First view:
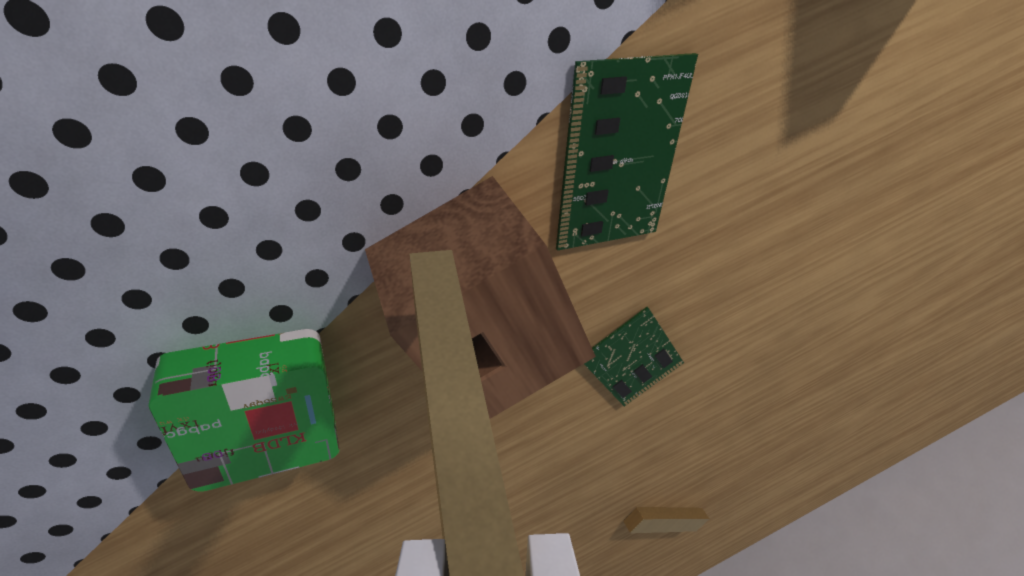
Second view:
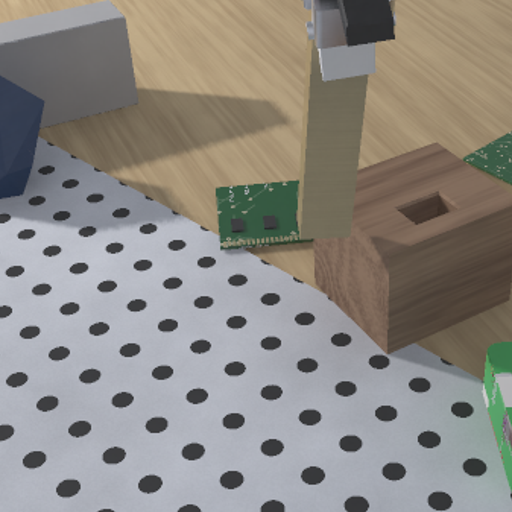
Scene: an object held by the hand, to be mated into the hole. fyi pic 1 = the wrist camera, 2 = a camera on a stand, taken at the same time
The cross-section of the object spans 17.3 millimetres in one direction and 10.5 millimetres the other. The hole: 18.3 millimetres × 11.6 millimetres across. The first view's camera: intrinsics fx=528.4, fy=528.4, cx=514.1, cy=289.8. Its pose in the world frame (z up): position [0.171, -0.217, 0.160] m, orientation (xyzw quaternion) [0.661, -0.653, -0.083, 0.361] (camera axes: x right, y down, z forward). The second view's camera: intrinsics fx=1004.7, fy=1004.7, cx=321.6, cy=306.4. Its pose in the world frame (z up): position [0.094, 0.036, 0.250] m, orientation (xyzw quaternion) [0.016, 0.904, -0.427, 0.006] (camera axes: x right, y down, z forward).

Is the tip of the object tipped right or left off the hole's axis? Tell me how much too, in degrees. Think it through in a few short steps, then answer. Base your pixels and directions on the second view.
Tip at (323, 228)
50 mm back along its center line: (333, 109)
If it were straight, that would be at (319, 97)
The difference has a component of 14.6 px right
At about 3.21 px/mm, that's 14.6 / 3.21 = 4.5 mm
Its tail end leans asin(4.5 / 50) = 5° that way, so its tip points left
Answer: left, 5°

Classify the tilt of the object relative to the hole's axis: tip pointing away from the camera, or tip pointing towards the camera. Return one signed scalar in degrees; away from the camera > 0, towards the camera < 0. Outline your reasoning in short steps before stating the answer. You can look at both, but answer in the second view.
If it were straight, the object would be seen about 55° from end-on
It's seen about 47° from end-on
Its tail end leans 55 - 47 = 8° towards the camera, so its tip points away from the camera
Answer: 8

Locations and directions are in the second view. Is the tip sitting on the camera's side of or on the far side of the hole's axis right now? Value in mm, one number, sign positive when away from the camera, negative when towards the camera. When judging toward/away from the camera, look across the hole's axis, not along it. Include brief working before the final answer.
The second view: tip at (323, 228), hole at (427, 207)
The first view: tip at (432, 277), hole at (477, 360)
Let g be the gap along the axis, d the offset away from the second view's camera, and s the offset to the right in the second view
s ≈ -36.8 mm
In the second view it looks -8.6 mm out along the axis: 0.83 g + 0.55 d + 0.03 s = -8.6
In the first view it looks -1.6 mm across the axis (right is positive): 0.89 d - 0.45 s = -1.6
Solving: g = 4.5 mm, d = -20.4 mm
Answer: -20.4

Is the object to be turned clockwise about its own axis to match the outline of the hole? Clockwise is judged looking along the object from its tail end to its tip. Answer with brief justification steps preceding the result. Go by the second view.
Across its tip, its midline runs from (298, 229) to (348, 227)
Matched to the hole, that would run from (301, 236) to (344, 220)
So it's rolled about 24° clockwise
Answer: no

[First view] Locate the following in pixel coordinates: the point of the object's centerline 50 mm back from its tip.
(460, 444)

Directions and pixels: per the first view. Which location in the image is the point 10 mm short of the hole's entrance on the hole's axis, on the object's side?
(487, 383)

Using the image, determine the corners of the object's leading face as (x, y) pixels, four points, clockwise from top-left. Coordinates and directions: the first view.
(409, 252), (451, 249), (453, 299), (414, 303)

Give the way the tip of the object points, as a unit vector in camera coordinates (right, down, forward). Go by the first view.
[-0.22, -0.66, 0.72]

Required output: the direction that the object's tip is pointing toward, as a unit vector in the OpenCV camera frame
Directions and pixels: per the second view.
[-0.06, 0.68, 0.73]

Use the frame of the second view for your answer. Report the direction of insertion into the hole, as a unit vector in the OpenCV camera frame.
[0.02, 0.77, 0.64]

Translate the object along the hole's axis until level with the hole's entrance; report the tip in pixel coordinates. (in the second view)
(323, 239)

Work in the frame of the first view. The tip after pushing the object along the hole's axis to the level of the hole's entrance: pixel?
(427, 267)

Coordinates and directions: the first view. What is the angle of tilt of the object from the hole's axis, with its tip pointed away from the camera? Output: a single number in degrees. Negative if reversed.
-1
